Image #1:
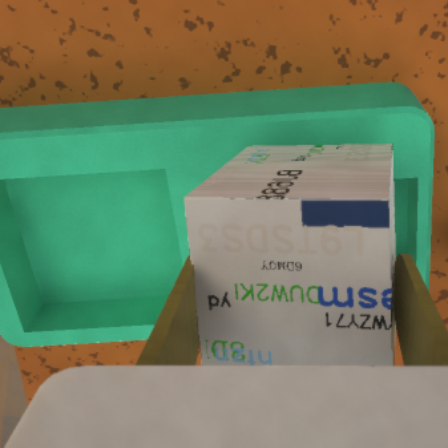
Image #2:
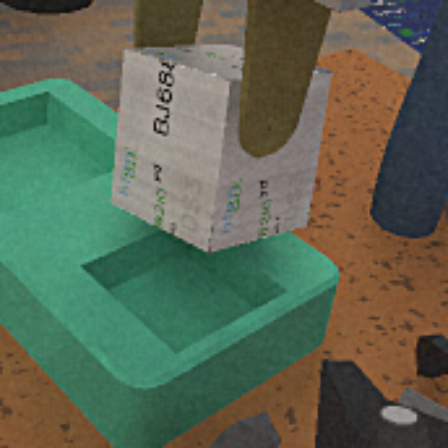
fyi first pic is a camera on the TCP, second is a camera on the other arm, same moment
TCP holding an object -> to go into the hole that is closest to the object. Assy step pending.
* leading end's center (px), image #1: (322, 213)
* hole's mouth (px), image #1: (351, 240)
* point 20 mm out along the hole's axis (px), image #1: (357, 276)
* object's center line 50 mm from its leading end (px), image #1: (288, 294)
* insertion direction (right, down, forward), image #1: [-0.01, -0.37, 0.93]
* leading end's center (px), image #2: (208, 215)
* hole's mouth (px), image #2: (183, 278)
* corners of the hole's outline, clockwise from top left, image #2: (80, 265), (189, 217), (288, 291), (176, 353)
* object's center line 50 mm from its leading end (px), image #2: (227, 61)
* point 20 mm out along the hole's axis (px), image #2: (189, 226)
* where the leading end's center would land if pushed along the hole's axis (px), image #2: (205, 242)
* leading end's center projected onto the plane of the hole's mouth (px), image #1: (320, 196)

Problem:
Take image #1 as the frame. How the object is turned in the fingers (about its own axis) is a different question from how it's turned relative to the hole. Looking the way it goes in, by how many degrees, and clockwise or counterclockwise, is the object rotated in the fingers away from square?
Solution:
It's rotated 4° counterclockwise away from square.

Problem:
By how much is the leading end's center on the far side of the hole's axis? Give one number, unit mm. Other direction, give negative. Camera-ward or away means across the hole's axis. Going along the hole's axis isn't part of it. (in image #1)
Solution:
-18.7

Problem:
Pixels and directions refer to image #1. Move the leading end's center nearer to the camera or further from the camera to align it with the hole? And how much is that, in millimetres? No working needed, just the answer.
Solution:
further, 18.7 mm

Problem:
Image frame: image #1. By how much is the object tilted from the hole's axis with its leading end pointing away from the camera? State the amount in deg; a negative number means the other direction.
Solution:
12

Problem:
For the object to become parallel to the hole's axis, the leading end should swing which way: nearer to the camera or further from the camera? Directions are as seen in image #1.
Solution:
nearer

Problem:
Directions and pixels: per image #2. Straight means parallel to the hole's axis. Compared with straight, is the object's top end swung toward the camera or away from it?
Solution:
The top end is swung away from the camera.

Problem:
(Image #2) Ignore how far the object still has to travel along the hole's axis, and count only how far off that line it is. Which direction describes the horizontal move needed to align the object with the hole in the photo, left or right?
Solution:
Left

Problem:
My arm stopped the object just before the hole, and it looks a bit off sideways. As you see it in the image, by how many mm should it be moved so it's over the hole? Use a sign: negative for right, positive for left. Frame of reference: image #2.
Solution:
+5.3 mm
